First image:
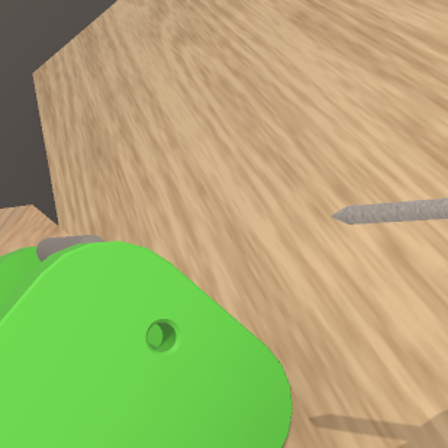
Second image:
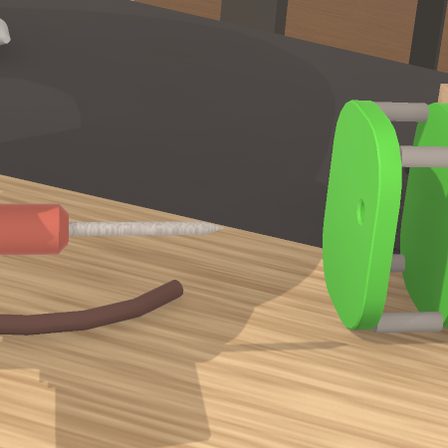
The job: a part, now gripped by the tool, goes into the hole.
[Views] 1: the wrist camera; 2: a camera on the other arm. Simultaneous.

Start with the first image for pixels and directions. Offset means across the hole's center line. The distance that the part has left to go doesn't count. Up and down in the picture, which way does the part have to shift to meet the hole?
Down
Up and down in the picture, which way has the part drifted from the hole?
Up
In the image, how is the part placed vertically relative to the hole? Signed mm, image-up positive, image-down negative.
+20.1 mm
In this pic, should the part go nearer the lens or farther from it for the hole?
Nearer
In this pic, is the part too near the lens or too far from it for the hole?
Too far
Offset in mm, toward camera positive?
-9.0 mm
